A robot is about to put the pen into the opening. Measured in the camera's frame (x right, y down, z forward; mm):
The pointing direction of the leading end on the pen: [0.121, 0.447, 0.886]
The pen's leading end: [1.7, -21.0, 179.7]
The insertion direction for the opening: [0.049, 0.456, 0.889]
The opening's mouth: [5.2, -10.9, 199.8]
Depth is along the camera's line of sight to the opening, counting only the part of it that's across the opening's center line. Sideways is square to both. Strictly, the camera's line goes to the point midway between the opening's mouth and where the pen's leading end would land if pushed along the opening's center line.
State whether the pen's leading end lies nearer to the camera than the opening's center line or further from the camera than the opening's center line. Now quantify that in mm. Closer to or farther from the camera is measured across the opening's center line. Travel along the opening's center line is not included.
0 mm
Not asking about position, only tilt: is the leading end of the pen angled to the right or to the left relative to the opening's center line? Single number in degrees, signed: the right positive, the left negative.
4
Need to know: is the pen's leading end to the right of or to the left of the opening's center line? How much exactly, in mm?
Left, 2 mm
